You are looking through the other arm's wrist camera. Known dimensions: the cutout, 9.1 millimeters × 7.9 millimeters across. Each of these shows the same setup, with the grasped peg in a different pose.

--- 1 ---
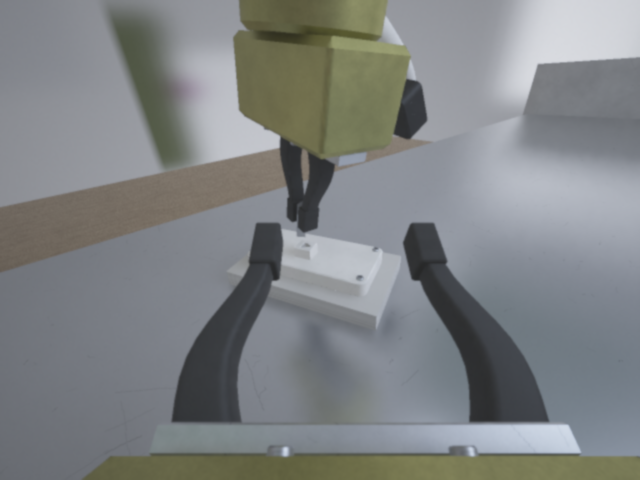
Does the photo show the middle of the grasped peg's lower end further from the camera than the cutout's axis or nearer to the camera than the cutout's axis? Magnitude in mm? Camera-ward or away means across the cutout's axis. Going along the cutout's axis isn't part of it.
further, 6.5 mm
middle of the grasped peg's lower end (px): (301, 235)
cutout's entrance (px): (305, 245)
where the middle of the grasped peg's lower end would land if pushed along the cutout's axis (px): (301, 241)

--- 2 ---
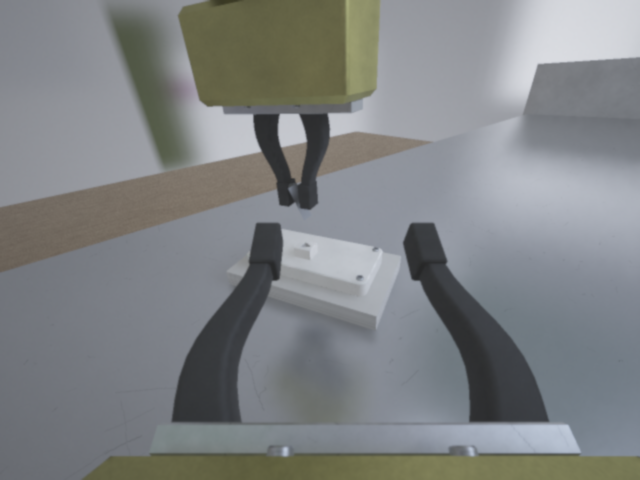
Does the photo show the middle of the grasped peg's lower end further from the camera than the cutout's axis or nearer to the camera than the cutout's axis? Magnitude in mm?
further, 4.6 mm
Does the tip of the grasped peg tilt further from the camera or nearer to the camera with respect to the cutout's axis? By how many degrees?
further, 7°
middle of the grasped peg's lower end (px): (306, 217)
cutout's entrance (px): (305, 245)
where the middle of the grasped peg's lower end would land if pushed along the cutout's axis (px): (308, 241)

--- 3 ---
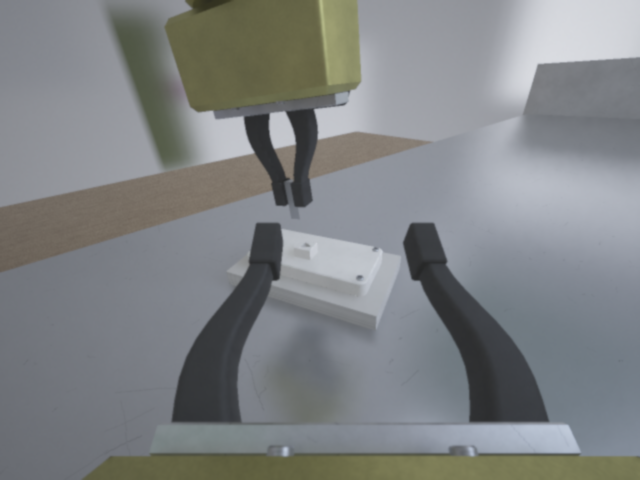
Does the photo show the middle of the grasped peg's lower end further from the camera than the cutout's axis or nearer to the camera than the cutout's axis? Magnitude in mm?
further, 4.6 mm
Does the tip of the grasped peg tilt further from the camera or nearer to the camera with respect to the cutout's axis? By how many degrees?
nearer, 3°
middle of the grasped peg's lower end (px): (296, 218)
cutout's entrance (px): (305, 245)
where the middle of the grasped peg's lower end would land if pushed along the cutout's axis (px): (299, 242)

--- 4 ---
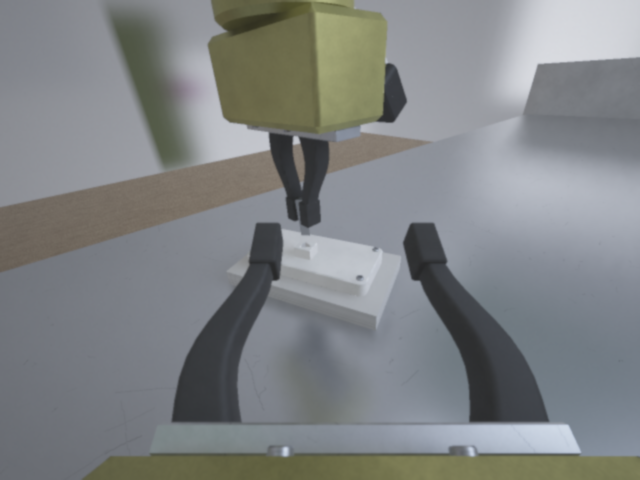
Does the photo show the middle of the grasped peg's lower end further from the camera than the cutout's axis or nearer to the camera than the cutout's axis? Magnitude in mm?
nearer, 0.4 mm
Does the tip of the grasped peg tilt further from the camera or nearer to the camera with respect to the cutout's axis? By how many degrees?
nearer, 2°
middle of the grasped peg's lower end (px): (306, 234)
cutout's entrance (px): (305, 245)
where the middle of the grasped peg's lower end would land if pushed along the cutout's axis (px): (307, 245)

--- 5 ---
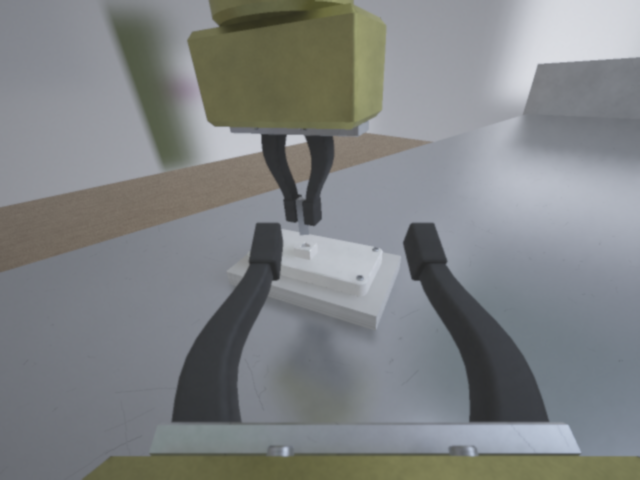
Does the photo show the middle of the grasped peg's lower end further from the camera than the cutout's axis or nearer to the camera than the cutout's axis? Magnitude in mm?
0.0 mm
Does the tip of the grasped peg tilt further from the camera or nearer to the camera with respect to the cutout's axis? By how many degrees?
0°
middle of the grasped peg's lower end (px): (304, 233)
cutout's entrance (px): (305, 245)
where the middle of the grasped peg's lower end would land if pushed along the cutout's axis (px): (305, 245)

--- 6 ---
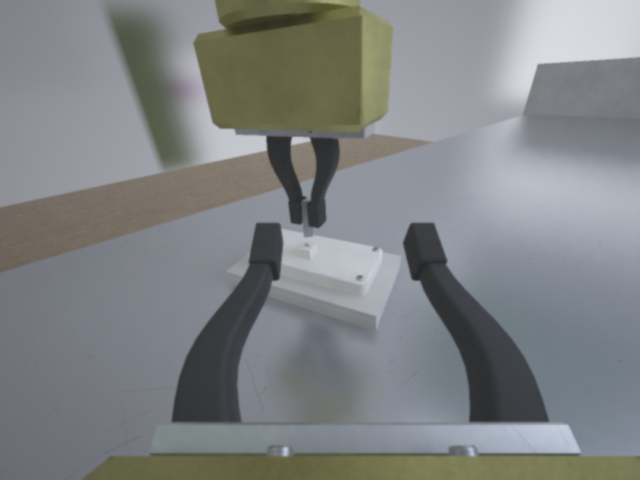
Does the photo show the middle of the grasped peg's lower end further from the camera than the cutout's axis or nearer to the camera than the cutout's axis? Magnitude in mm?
nearer, 2.0 mm
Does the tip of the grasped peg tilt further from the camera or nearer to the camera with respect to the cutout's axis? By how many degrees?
nearer, 2°
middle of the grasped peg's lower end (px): (308, 236)
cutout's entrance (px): (305, 245)
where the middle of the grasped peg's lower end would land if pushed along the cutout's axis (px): (309, 246)

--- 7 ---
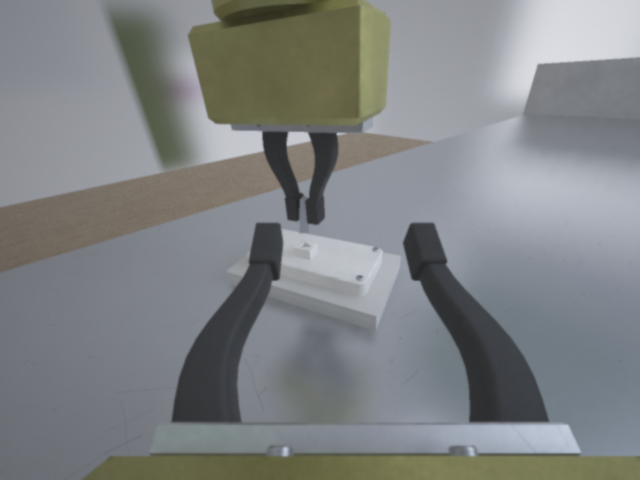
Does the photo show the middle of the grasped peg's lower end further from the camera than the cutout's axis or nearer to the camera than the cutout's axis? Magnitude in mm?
nearer, 0.3 mm
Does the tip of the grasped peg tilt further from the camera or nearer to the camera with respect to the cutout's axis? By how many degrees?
further, 7°
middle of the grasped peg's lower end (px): (303, 231)
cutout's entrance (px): (305, 245)
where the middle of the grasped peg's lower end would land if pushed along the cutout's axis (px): (305, 245)
